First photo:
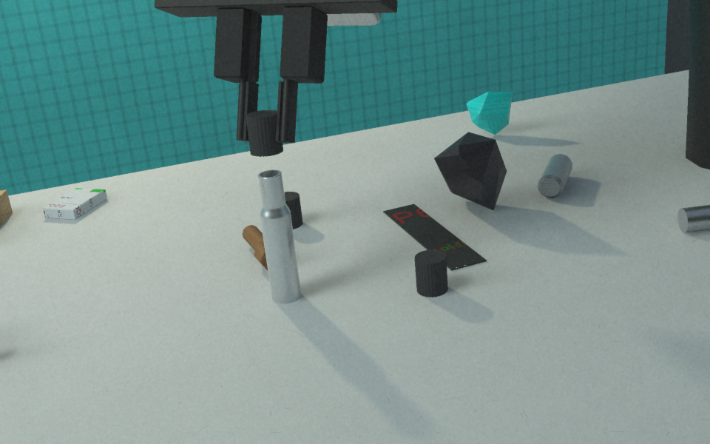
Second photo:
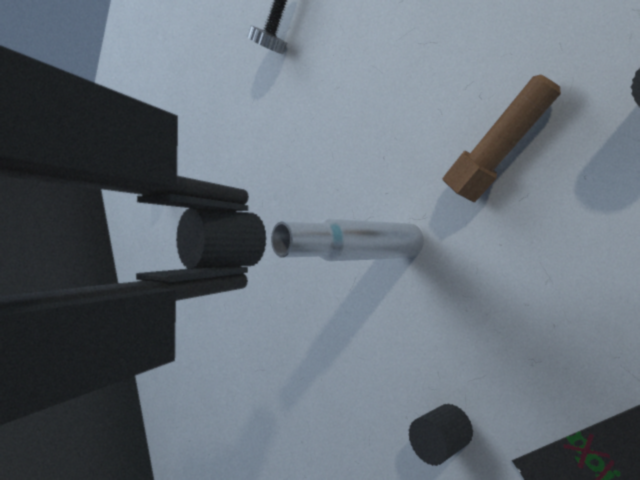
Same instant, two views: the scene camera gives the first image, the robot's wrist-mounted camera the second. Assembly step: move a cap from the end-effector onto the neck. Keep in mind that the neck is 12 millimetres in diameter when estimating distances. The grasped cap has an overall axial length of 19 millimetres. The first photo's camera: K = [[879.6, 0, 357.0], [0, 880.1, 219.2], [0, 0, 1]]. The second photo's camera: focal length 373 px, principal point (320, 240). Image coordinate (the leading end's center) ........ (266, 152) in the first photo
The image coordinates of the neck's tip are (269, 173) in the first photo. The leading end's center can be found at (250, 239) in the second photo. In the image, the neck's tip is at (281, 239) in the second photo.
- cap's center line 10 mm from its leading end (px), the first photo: (264, 132)
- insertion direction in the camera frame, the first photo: [0.09, 0.91, 0.39]
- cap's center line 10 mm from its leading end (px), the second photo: (220, 238)
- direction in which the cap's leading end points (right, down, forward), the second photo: [0.70, 0.01, 0.71]
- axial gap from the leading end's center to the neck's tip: 0.0114 m
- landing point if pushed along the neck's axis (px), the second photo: (281, 239)
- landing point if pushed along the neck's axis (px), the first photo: (269, 173)
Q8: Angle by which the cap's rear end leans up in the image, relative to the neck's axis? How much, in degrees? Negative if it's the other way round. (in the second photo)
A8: 0
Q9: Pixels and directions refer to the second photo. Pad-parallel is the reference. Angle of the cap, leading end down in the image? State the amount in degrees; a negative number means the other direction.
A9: 0
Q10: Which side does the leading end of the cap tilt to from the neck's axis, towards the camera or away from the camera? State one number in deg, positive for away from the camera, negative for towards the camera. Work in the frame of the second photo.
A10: 4
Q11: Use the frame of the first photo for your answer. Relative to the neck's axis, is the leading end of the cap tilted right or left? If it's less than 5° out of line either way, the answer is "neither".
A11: neither
